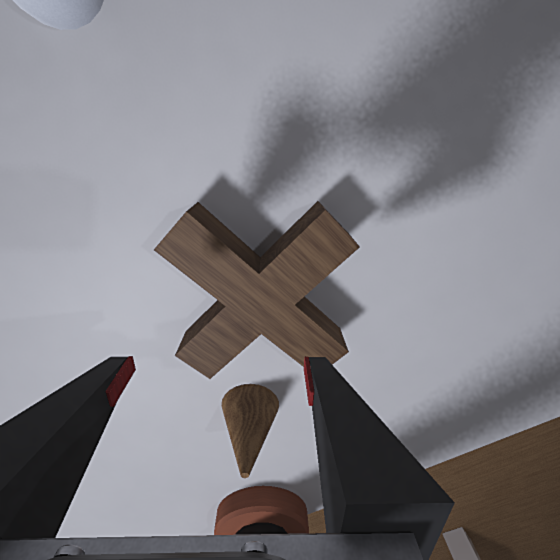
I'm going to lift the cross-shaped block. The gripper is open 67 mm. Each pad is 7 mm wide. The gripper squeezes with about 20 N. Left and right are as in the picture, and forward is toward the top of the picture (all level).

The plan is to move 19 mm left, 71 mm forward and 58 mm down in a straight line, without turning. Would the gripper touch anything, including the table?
No
